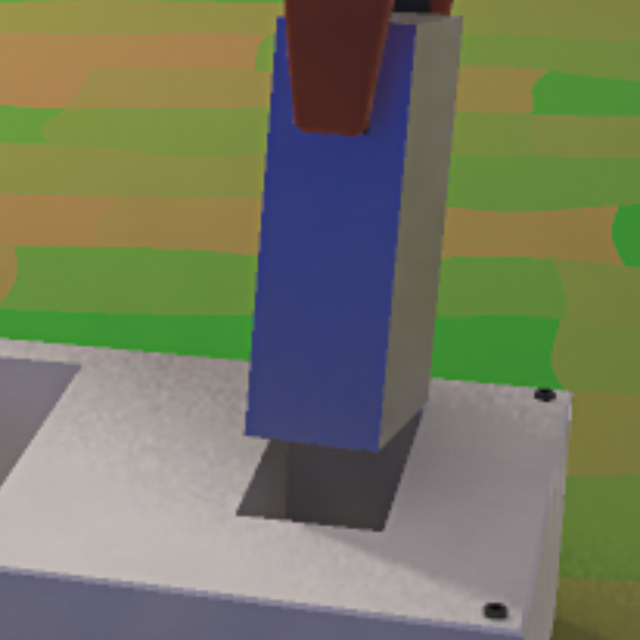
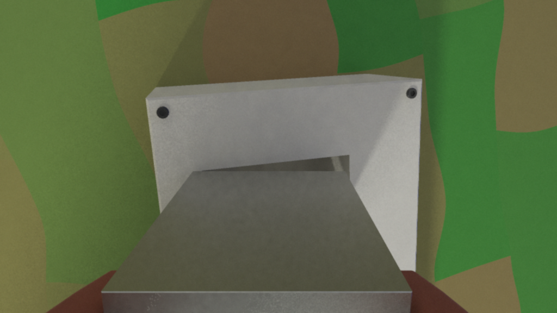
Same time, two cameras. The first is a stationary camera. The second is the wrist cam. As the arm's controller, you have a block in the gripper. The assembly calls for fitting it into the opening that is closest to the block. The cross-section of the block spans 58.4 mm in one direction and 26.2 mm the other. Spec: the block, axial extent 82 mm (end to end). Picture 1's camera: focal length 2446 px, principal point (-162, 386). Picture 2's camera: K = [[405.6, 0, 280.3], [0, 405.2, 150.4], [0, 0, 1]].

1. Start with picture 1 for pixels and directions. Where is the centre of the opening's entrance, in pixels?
(333, 459)
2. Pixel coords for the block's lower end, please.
(340, 418)
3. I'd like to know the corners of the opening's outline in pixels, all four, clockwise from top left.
(290, 395), (424, 408), (383, 532), (234, 515)
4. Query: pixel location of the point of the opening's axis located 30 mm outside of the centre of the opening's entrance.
(339, 323)
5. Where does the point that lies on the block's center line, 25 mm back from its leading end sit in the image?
(350, 298)
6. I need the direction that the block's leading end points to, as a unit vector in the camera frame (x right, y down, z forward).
[-0.04, 0.98, 0.19]
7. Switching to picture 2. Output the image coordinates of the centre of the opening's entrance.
(280, 195)
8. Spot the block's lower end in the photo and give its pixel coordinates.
(269, 203)
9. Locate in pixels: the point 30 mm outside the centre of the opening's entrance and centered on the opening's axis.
(299, 224)
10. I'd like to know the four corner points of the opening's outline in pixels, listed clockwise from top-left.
(201, 170), (349, 154), (350, 218), (208, 238)
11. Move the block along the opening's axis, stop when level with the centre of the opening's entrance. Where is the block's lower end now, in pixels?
(266, 197)
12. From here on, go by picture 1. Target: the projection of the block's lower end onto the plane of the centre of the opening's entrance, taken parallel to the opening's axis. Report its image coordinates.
(338, 447)
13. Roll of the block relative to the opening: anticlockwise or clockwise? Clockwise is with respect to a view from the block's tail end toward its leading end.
Clockwise
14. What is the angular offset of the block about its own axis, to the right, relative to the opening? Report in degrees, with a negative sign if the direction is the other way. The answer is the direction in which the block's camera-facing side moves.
-2.9
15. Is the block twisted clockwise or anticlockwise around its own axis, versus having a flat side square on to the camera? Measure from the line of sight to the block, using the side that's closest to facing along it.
Clockwise
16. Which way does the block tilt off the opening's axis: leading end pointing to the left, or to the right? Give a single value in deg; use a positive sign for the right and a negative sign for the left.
-2.4
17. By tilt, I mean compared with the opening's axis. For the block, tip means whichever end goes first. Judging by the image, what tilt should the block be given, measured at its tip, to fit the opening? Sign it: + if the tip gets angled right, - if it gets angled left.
2.4°
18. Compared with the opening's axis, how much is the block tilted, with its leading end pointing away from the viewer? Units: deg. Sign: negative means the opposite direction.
-12.7
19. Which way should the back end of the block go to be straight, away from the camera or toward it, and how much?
Toward the camera, 12.7 degrees.
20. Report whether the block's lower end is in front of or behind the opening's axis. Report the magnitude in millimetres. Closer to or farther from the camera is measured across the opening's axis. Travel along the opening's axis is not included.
Behind, 6 mm
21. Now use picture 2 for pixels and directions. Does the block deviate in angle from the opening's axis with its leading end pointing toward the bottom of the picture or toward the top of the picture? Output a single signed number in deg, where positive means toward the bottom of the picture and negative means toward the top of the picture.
-0.1
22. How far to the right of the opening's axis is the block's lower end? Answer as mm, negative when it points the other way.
-6
